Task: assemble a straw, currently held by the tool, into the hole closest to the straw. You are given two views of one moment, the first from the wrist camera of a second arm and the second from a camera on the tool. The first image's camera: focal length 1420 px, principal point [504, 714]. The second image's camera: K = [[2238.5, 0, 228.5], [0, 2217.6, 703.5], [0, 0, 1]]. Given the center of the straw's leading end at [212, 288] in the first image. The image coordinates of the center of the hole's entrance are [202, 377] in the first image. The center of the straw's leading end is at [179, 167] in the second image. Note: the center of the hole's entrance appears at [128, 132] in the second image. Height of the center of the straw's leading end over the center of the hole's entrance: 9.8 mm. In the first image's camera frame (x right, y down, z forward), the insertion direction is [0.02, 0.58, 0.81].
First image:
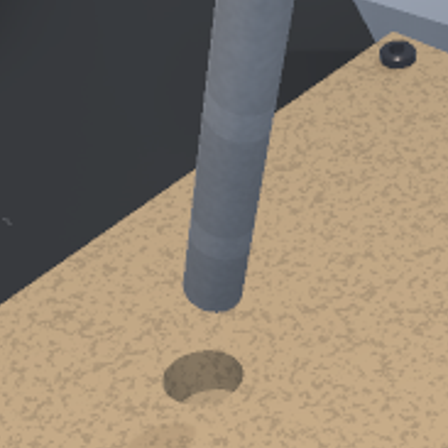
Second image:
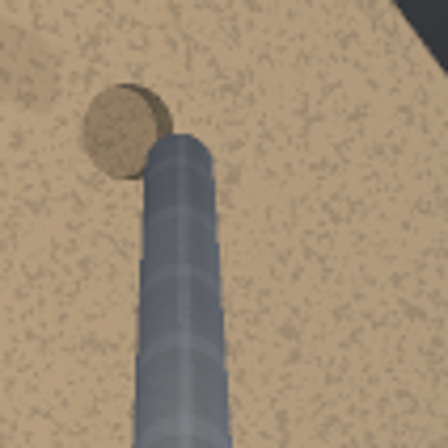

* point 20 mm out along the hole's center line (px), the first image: [164, 221]
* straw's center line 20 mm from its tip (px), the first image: [232, 152]
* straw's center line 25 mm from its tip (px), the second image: [180, 244]
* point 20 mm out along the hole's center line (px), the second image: [191, 130]
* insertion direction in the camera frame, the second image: [-0.31, -0.23, 0.92]
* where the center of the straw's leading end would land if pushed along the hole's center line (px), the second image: [149, 166]
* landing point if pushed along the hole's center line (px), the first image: [229, 360]

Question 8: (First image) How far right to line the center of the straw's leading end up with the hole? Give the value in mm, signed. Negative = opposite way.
-3

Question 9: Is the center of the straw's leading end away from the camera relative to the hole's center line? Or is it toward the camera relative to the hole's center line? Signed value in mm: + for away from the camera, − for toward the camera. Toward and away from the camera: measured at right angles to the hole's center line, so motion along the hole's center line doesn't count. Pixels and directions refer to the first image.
2

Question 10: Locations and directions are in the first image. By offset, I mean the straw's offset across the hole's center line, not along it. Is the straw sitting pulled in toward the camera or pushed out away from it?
Pushed out away from the camera, 2 mm.

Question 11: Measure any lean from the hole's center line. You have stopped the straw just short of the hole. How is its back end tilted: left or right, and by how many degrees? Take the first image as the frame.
Right, 13°

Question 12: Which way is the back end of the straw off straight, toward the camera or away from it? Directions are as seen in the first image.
Toward the camera, by 17°.

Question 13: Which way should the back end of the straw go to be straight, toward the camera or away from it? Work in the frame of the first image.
Away from the camera, by 17°.

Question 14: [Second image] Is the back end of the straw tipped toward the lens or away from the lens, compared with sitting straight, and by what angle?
Toward the lens, 17°

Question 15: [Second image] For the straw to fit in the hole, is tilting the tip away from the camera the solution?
No
